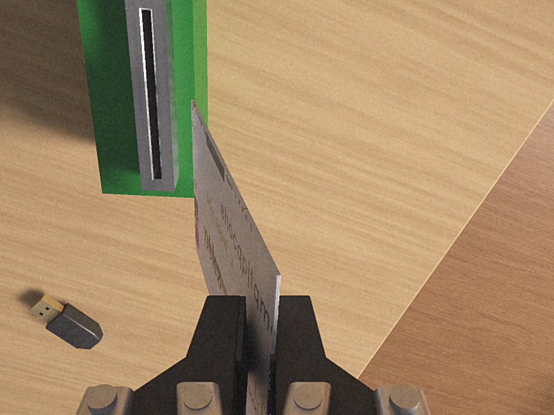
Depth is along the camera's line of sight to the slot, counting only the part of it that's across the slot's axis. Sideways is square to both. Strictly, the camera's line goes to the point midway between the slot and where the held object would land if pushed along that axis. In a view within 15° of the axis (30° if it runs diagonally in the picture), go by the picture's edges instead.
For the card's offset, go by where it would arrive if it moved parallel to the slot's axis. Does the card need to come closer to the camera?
Yes.
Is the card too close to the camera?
No.
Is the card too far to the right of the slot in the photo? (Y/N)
Y
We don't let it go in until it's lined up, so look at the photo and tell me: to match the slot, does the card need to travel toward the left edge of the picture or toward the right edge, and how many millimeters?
Toward the left edge, 21.9 mm
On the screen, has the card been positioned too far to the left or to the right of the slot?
It has been positioned too far to the right.
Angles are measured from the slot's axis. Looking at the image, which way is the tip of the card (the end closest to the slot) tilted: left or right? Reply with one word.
left
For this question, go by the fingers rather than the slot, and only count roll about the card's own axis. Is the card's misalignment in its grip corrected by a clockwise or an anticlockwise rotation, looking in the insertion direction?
Anticlockwise
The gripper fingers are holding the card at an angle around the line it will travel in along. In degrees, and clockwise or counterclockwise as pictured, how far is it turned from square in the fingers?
3 degrees, clockwise
